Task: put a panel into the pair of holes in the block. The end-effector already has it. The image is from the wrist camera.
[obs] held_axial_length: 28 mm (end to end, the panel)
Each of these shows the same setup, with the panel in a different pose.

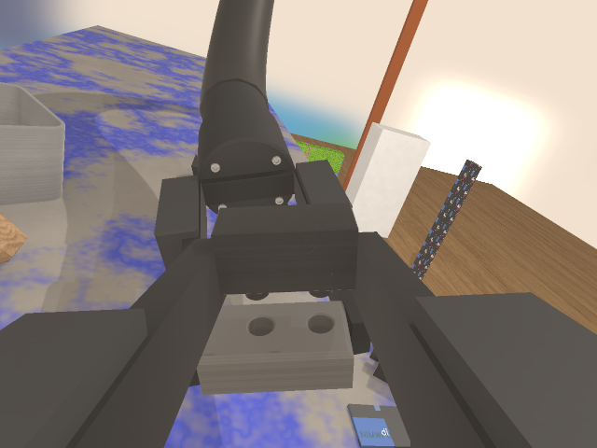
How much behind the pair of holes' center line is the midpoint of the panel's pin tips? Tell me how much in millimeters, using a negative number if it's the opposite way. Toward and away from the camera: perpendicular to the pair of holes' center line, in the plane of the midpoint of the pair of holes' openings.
0.0

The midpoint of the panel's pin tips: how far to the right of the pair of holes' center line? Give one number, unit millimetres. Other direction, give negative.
0.0

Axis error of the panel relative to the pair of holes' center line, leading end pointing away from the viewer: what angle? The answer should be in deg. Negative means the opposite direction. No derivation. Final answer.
0

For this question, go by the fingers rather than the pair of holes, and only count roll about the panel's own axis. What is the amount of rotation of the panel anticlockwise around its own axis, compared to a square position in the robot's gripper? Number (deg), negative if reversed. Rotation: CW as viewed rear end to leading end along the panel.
0

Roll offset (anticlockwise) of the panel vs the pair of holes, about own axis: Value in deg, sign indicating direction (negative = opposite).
0
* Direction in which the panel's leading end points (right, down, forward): [0.03, 0.87, 0.50]

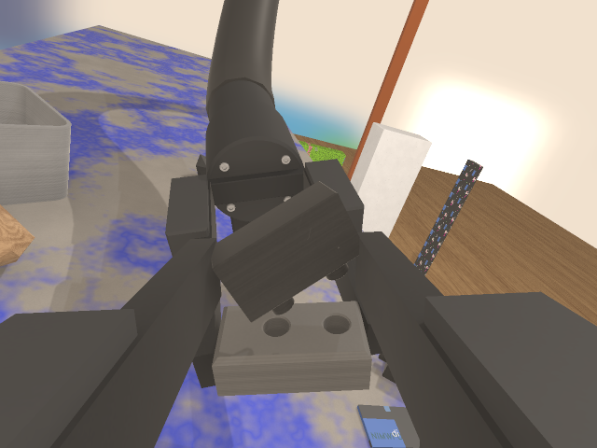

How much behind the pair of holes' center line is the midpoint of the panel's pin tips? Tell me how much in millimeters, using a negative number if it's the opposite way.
0.9

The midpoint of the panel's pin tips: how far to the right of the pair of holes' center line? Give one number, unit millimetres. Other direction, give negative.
1.9

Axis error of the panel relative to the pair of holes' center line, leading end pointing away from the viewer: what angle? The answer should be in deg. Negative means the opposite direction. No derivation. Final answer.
-2

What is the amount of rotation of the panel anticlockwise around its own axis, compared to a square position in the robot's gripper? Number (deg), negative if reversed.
16

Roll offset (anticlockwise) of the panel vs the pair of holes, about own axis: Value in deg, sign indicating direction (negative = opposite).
16
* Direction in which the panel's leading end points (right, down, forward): [0.45, 0.79, 0.41]

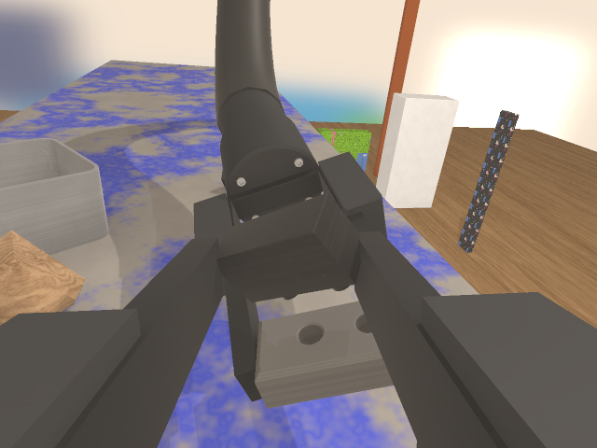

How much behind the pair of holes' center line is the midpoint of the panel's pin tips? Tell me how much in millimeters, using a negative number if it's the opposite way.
1.8

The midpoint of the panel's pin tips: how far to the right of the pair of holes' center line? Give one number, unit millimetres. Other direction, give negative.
-3.3

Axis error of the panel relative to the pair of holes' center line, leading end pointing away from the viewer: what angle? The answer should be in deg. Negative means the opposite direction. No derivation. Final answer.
0

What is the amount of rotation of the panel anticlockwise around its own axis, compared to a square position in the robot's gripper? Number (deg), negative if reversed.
-22

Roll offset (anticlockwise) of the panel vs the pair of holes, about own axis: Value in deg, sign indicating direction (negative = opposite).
-23
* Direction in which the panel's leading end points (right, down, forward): [0.56, 0.68, 0.47]

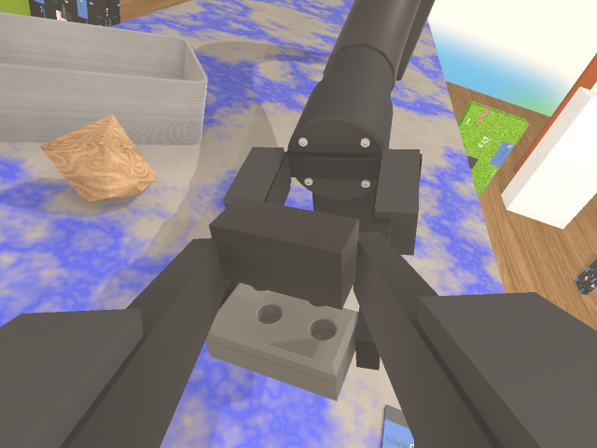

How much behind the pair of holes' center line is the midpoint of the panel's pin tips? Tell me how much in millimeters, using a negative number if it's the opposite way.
0.0

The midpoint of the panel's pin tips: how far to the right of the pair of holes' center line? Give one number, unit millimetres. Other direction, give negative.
-0.4

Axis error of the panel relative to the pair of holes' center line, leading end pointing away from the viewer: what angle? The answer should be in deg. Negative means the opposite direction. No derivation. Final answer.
0

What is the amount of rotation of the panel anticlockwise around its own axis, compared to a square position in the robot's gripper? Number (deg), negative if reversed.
-25

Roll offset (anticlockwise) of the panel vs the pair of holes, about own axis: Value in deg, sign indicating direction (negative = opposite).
0
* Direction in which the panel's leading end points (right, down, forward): [0.07, 0.81, 0.58]

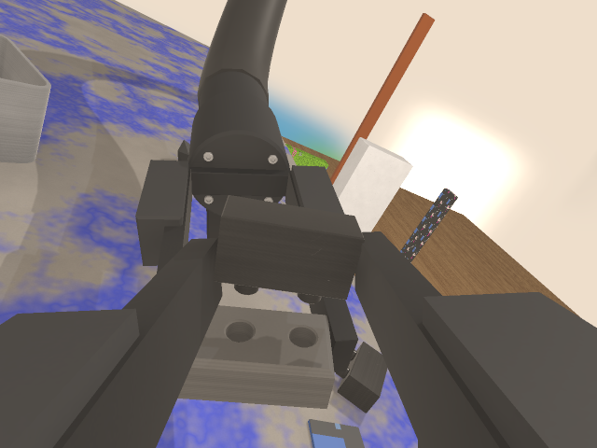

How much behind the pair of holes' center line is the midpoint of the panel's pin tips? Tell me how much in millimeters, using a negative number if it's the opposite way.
6.3

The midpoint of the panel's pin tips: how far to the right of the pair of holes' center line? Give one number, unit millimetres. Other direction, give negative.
0.2

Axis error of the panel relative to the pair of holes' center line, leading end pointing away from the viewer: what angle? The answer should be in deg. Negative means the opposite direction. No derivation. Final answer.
-4

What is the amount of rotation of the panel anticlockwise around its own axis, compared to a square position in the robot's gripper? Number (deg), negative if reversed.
1

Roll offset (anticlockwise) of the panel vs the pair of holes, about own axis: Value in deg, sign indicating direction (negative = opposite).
1
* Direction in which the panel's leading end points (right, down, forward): [-0.19, 0.89, 0.42]

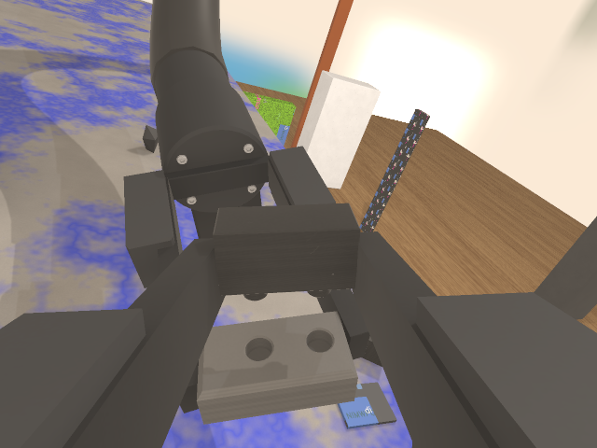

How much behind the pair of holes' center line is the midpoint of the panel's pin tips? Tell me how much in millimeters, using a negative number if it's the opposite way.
8.1

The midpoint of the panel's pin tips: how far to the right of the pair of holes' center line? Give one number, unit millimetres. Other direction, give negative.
-0.2

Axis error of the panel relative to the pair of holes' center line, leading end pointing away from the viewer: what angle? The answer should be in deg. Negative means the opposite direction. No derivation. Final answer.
-7

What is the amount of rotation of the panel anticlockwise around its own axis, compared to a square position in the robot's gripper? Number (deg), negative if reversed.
3

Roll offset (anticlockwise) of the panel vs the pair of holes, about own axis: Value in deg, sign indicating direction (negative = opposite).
-4
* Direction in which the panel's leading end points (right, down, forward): [0.00, 0.87, 0.50]

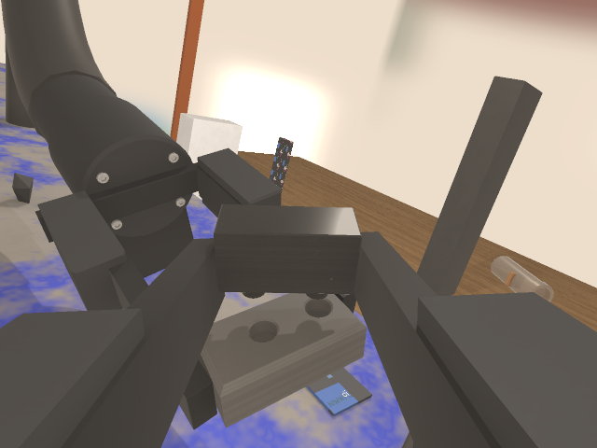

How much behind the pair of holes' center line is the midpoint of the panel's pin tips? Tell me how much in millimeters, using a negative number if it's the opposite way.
4.8

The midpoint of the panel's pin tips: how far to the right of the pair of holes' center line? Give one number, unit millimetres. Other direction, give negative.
-1.8

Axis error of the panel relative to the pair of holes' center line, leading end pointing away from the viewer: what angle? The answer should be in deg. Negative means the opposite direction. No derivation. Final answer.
1

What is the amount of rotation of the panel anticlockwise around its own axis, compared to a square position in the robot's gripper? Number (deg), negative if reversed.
0

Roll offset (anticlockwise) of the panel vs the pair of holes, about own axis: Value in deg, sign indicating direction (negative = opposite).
-28
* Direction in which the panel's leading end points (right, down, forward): [-0.05, 0.84, 0.54]

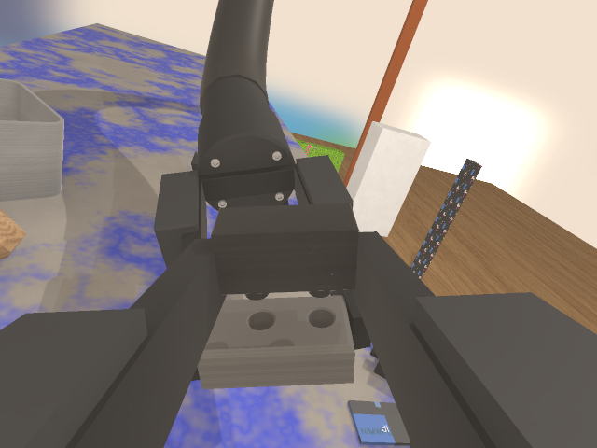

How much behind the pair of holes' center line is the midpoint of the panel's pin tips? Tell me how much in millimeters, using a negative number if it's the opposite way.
-0.1

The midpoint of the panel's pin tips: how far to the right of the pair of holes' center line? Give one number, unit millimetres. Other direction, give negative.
-0.4

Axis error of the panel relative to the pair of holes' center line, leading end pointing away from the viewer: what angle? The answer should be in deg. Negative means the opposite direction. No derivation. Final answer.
0

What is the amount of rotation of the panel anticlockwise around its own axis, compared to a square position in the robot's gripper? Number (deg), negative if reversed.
0

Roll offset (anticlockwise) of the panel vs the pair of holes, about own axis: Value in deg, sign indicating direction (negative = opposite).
0
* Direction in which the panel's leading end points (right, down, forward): [0.03, 0.86, 0.50]
